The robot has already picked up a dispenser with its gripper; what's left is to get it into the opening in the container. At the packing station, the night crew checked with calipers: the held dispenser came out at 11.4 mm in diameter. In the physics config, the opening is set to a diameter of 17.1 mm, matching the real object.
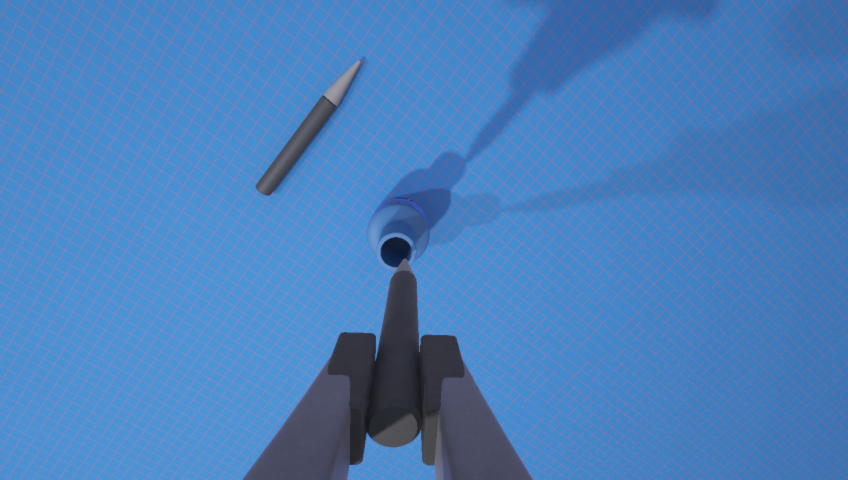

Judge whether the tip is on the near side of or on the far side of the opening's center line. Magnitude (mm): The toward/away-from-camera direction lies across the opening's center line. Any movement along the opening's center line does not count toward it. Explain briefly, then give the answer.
Tip at (404, 260), opening at (396, 252)
Gap along the axis ≈ 6.5 mm
Pushed straight in, it lands at (405, 257)
Its miss has a component of 4.0 px to the far side
Scale that way ≈ 1.77 px/mm
Offset = 4.0 / 1.77 = 2.3 mm
Answer: 2.3 mm to the far side
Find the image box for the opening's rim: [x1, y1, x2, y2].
[380, 237, 411, 267]
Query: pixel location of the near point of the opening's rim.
(397, 237)
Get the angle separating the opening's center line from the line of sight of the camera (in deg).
17
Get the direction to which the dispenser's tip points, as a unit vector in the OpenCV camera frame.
[-0.03, -0.23, 0.97]
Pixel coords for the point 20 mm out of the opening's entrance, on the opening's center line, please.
(394, 264)
